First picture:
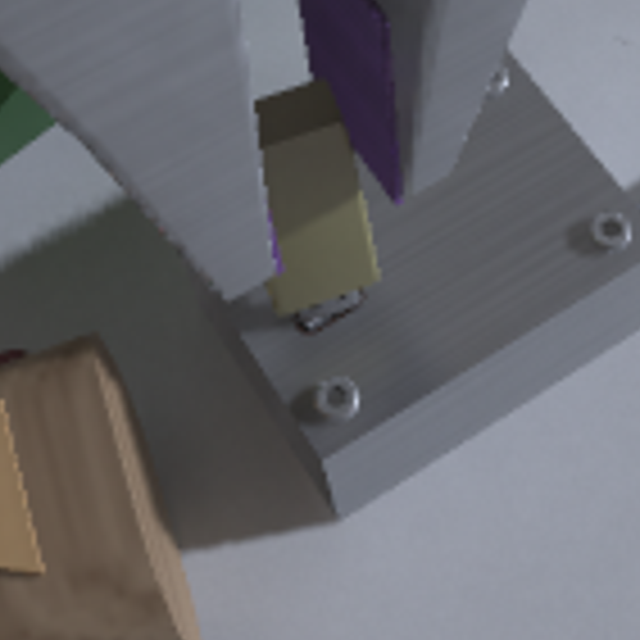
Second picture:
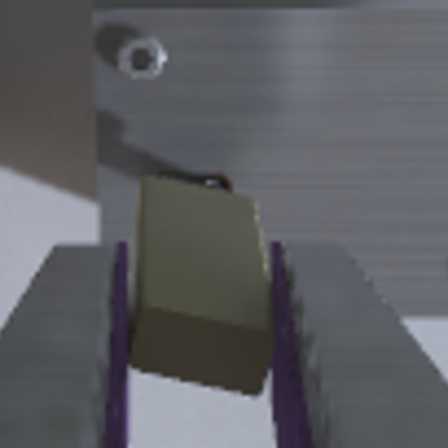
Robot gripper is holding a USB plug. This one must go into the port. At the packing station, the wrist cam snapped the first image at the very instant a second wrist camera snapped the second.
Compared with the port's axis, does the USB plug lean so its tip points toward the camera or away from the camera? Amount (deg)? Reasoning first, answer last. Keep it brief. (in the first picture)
Tip at (329, 307)
30 mm back along its center line: (292, 171)
If it were straight, that would be at (306, 192)
The difference has a component of 24.0 px away from the camera
At about 7.98 px/mm, that's 24.0 / 7.98 = 3.0 mm
Its back end leans asin(3.0 / 30) = 6° that way, so its tip points toward the camera
Answer: Toward, 6 deg

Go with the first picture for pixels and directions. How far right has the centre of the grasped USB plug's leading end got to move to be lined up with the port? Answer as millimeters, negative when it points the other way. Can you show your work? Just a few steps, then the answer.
Tip at (329, 307), port at (329, 308)
Gap along the axis ≈ 0.3 mm
Pushed straight in, it lands at (329, 308)
Its miss has a component of 0.3 px right
Scale that way ≈ 7.9 px/mm
Offset = 0.3 / 7.9 = 0.0 mm
Answer: 0.0

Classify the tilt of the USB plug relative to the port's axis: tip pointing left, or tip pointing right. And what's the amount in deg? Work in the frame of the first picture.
Right, 2 deg

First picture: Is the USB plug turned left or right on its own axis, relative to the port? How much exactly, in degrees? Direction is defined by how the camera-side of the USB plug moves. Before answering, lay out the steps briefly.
Across its tip, its midline runs from (298, 318) to (359, 296)
Matched to the port, that would run from (301, 323) to (356, 291)
So it's rolled about 12° left
Answer: Left, 12 deg

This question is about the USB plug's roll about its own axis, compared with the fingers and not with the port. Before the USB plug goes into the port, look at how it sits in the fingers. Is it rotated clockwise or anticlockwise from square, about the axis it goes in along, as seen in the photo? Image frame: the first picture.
It's rotated clockwise from square.

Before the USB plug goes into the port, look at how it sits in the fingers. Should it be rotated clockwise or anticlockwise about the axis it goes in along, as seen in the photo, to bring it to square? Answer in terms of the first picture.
It should be rotated anticlockwise.
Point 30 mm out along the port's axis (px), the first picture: (306, 194)
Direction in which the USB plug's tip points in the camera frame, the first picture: [0.04, 0.53, 0.85]
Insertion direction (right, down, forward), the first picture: [-0.01, 0.45, 0.89]
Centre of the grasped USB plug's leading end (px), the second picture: (191, 189)
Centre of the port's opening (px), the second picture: (191, 188)
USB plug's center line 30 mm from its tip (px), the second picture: (198, 302)
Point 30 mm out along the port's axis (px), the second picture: (197, 331)
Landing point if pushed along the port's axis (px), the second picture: (191, 188)
